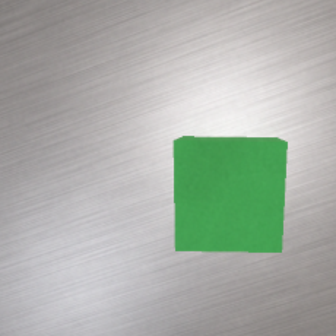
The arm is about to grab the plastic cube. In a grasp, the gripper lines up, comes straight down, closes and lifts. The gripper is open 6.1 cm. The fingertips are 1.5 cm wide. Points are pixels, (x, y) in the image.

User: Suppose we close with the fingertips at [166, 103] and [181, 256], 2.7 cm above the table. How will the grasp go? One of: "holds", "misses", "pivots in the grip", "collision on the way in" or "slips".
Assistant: holds
